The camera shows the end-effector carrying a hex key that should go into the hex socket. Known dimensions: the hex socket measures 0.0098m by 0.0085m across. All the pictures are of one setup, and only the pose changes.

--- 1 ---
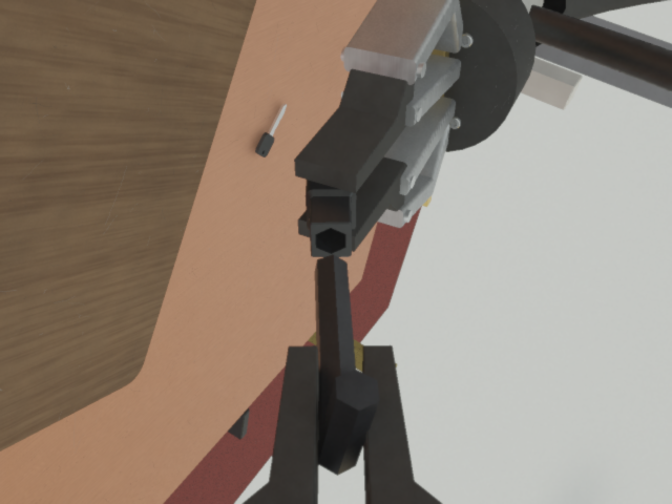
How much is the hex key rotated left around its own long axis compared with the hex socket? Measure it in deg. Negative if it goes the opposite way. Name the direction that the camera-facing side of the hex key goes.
-10
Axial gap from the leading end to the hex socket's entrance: 14.7 mm

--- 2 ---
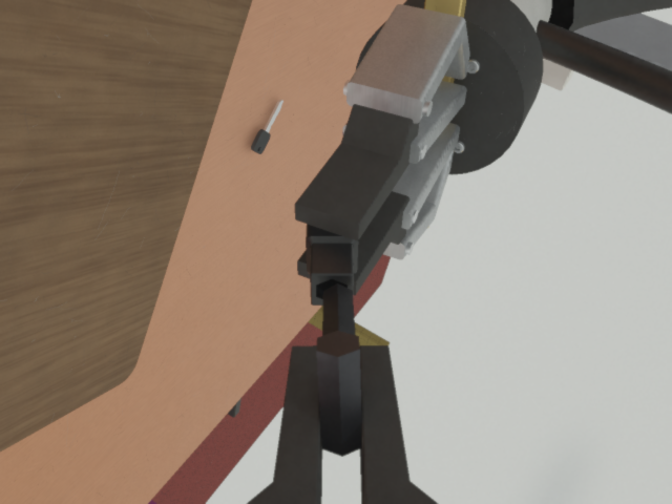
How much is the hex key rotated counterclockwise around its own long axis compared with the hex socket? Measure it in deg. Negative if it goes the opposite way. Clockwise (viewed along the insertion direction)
2
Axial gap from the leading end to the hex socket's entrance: 2.7 mm

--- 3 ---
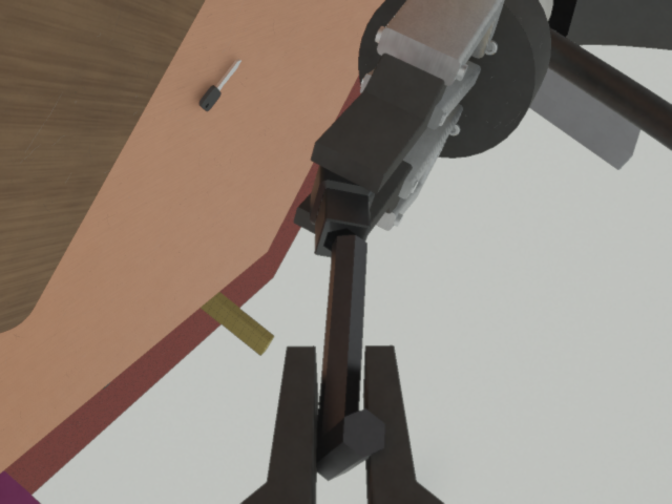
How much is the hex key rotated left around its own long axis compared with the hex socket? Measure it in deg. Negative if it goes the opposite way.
-3
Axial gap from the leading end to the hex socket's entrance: 1.7 mm

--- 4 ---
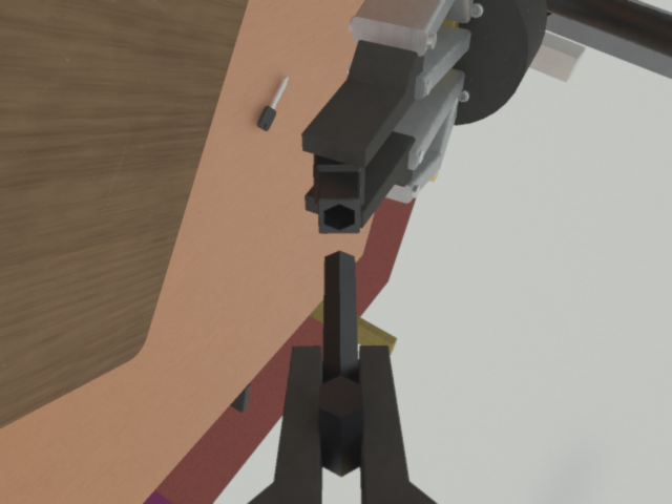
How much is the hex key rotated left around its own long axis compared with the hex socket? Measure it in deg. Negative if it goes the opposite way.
0
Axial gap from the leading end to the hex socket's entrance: 16.6 mm

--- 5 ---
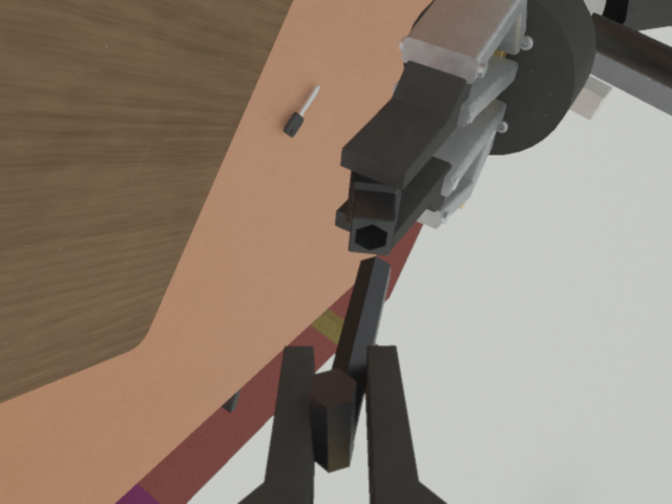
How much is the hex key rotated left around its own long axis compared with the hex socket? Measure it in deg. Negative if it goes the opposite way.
4
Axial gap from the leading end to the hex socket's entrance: 11.1 mm

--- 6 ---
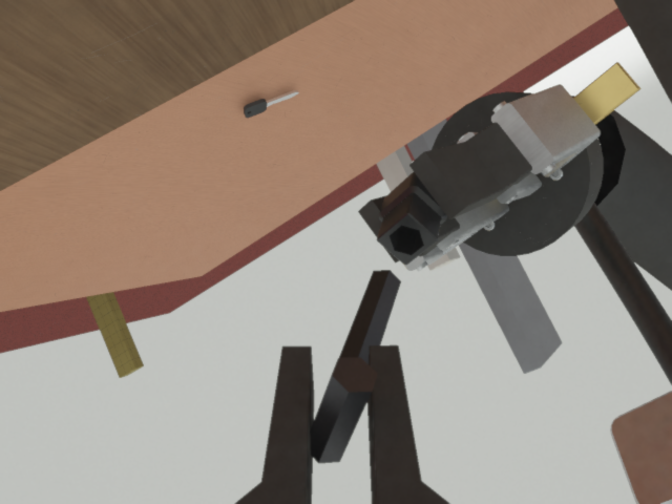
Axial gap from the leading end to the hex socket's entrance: 13.2 mm

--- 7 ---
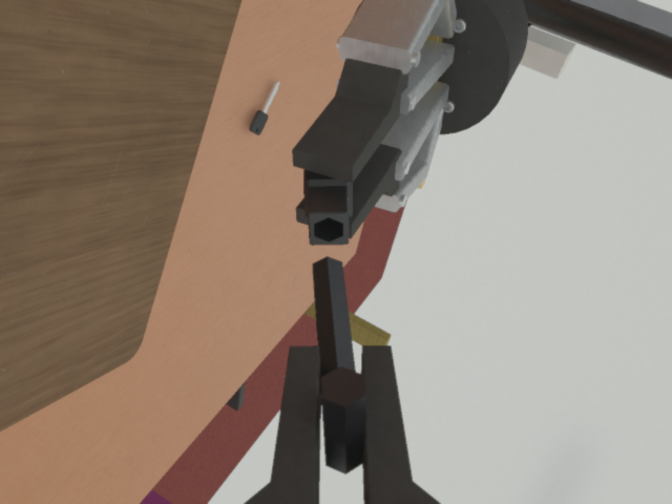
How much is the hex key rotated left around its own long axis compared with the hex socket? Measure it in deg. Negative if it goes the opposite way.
0
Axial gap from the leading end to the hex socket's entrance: 20.7 mm
